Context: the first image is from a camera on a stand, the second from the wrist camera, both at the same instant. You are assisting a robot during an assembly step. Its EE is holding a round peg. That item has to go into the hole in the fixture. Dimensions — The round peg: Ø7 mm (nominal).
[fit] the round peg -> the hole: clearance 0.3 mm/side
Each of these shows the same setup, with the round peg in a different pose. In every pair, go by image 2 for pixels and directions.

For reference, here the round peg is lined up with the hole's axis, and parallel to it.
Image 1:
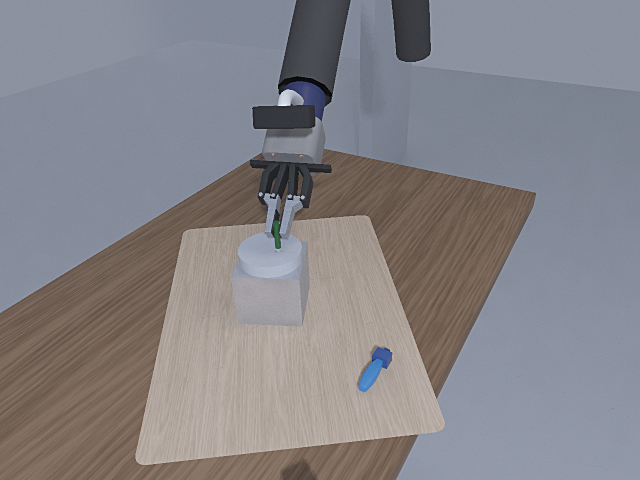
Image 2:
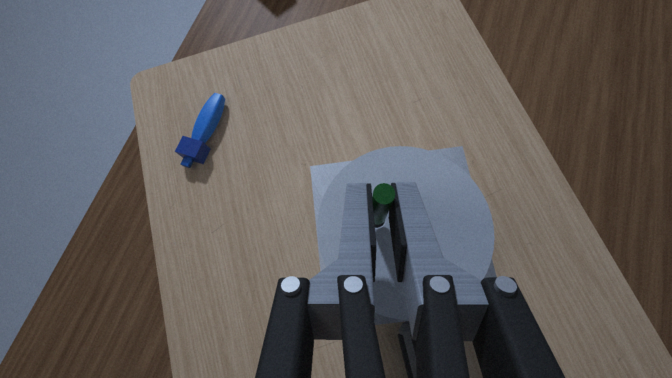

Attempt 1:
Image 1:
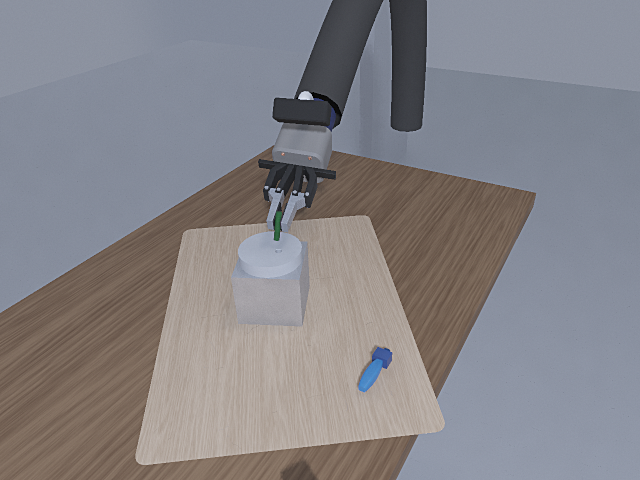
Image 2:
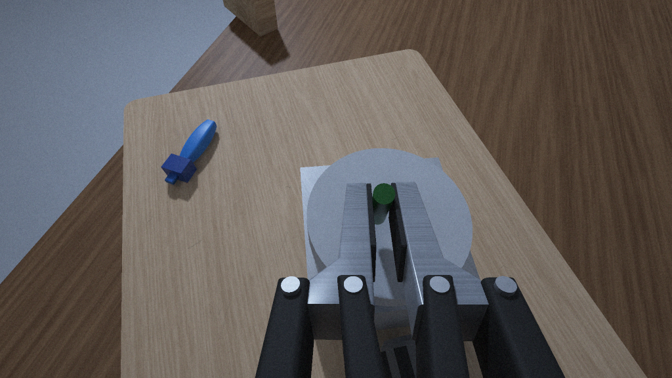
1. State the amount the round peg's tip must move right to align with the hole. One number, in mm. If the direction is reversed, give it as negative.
-6.8
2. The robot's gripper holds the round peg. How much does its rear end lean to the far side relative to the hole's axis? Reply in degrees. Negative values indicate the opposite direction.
-14
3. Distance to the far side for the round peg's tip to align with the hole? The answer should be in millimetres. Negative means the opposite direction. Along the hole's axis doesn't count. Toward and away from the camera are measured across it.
7.4
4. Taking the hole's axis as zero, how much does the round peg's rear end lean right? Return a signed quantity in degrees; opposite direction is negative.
-1

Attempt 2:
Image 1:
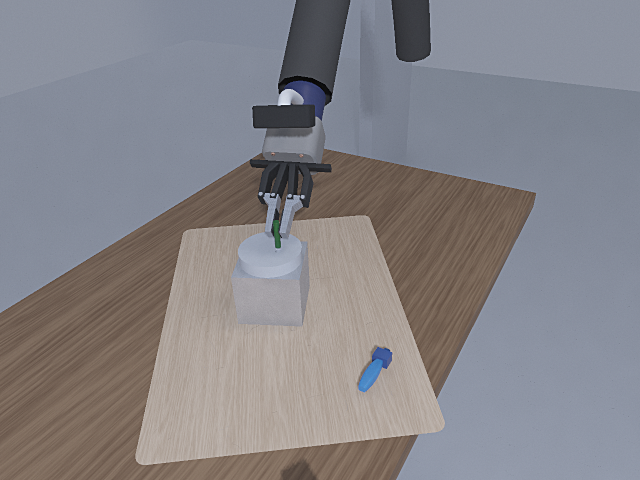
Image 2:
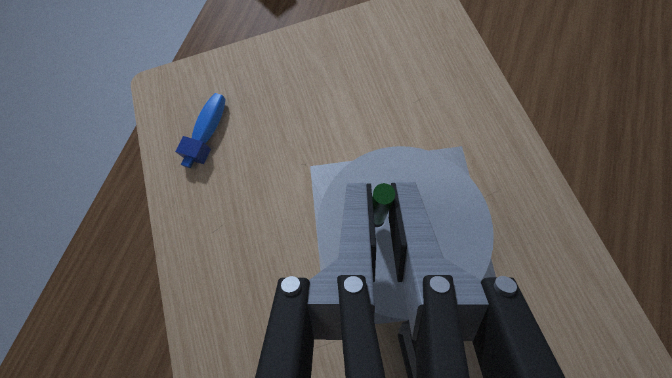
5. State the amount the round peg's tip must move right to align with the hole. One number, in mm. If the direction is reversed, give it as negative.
-0.1
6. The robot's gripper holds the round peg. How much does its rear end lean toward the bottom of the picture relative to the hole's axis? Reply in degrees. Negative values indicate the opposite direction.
0
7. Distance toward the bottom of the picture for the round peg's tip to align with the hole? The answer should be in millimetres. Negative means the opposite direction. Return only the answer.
-0.2
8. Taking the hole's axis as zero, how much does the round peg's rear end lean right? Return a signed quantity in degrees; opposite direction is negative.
0

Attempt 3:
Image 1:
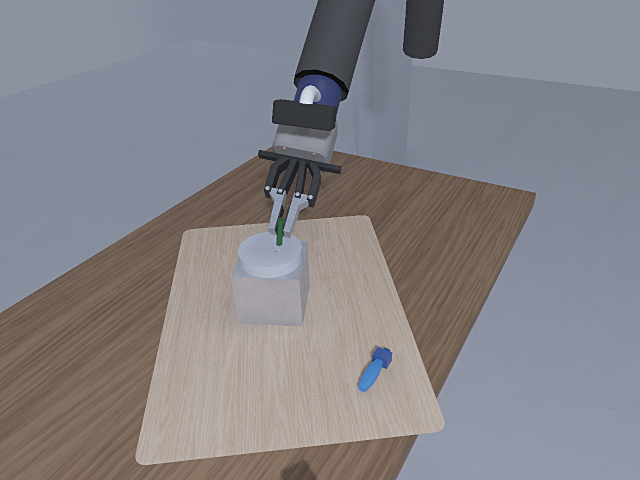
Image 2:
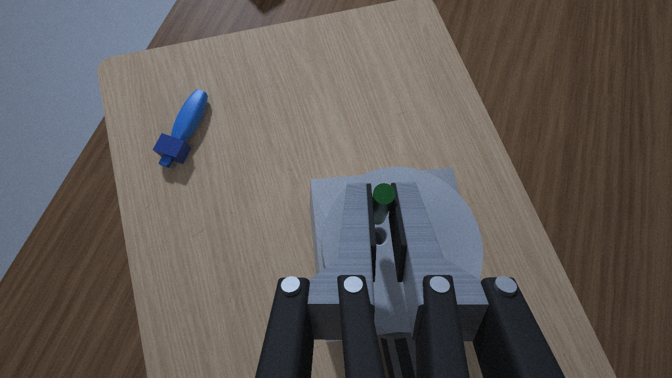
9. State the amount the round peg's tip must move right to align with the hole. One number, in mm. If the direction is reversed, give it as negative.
3.7
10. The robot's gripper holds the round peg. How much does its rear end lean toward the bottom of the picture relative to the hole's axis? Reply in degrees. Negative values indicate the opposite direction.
-2
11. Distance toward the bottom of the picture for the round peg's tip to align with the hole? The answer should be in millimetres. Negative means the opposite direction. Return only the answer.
6.5
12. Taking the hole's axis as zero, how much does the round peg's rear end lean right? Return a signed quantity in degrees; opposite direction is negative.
-9

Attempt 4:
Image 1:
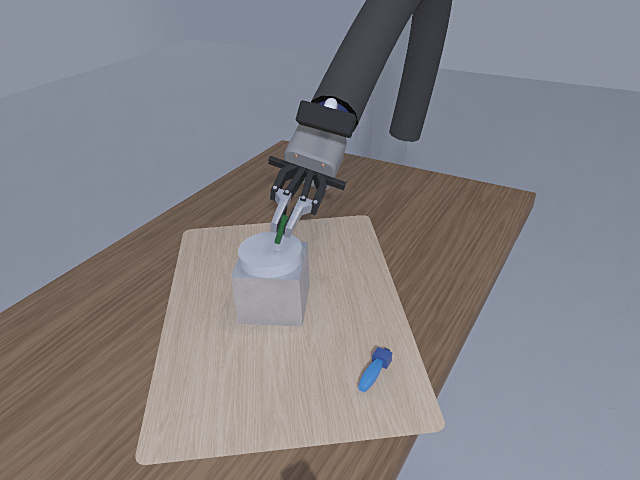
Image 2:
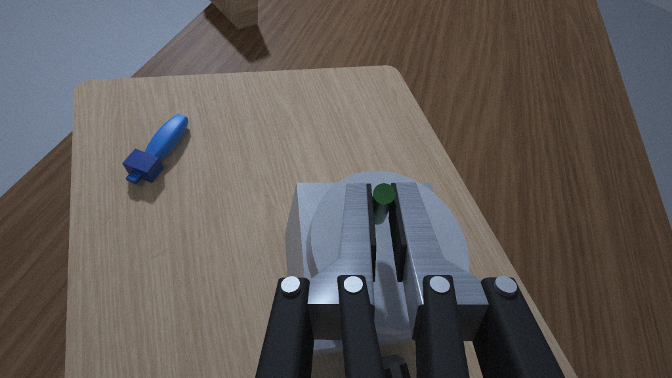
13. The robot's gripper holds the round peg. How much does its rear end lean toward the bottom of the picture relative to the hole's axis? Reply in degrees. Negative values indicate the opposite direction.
13
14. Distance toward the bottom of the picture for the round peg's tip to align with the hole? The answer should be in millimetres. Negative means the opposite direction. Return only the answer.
1.8
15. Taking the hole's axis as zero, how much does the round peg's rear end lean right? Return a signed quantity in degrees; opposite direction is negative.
-16

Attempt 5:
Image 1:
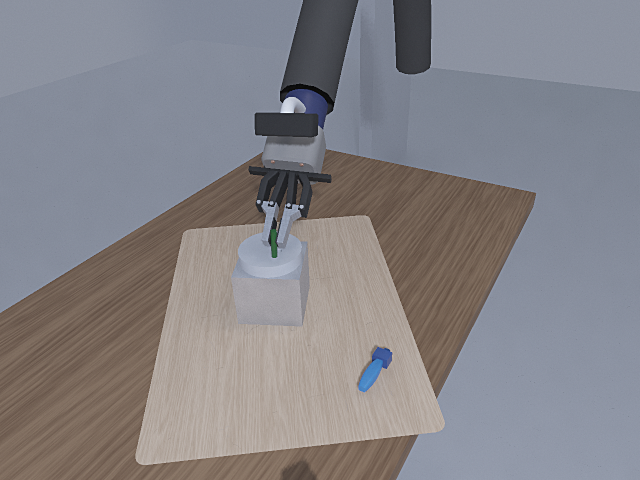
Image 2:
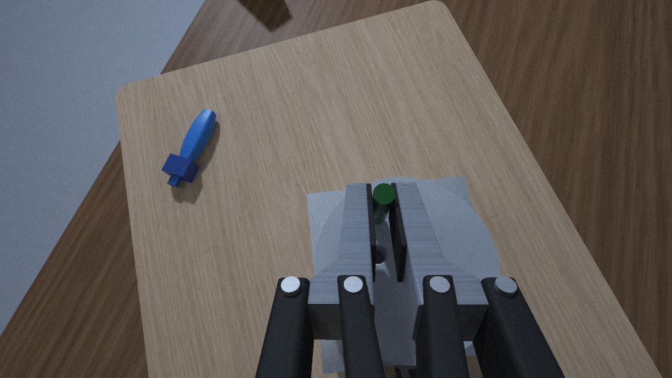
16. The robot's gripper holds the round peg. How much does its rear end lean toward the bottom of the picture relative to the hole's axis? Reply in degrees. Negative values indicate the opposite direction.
1
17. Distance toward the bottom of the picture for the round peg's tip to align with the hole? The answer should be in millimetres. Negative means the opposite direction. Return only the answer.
15.4
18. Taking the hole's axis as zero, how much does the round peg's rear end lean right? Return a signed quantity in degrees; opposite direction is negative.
-2
